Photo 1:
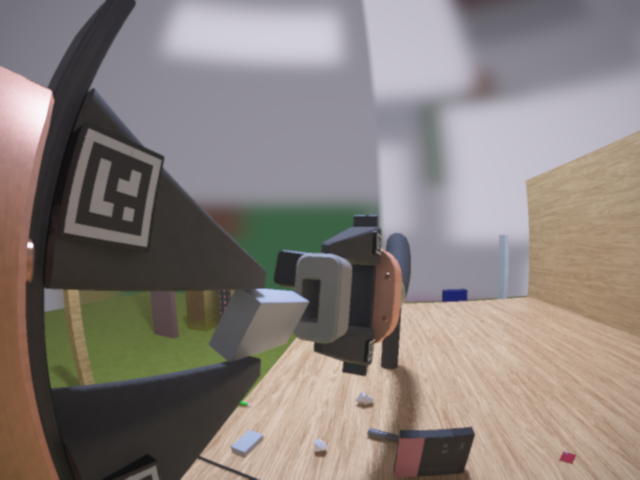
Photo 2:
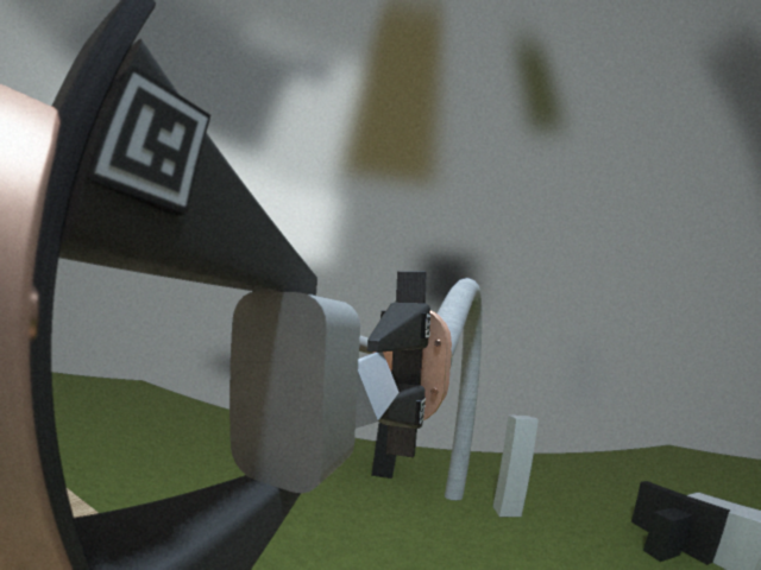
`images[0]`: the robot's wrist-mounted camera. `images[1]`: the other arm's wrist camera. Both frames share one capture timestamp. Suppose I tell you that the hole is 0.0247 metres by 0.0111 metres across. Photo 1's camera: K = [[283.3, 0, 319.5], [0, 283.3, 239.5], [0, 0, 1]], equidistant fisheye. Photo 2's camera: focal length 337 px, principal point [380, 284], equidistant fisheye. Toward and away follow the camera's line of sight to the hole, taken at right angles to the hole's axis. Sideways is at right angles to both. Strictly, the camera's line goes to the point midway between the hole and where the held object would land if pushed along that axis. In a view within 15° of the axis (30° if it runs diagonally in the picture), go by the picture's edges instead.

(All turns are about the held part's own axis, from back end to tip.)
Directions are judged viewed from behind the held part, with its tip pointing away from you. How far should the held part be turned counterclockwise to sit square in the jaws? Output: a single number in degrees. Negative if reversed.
25
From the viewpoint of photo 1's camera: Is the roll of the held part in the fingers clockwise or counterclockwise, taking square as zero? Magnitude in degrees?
Clockwise, 25°
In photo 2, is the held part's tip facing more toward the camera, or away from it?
Toward
